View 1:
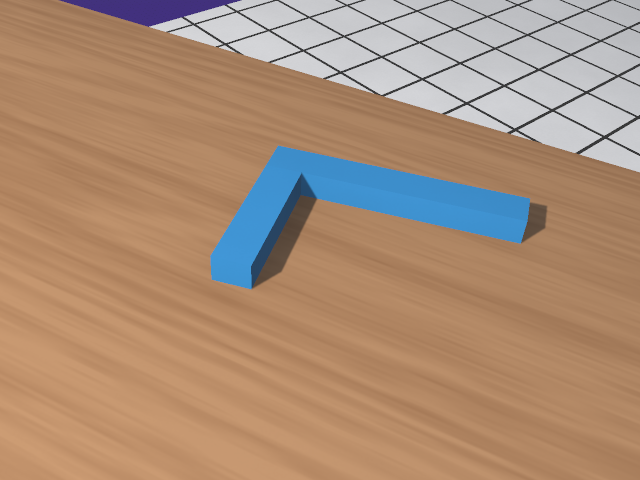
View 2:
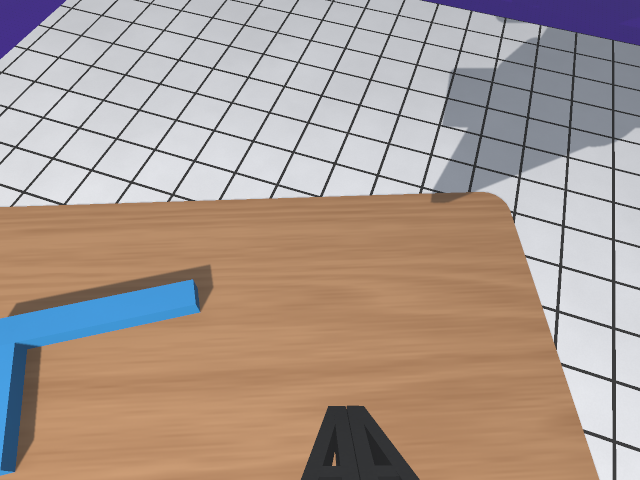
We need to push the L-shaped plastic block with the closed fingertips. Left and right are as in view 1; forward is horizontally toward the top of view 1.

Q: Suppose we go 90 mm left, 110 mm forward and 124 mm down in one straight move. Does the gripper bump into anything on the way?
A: Yes
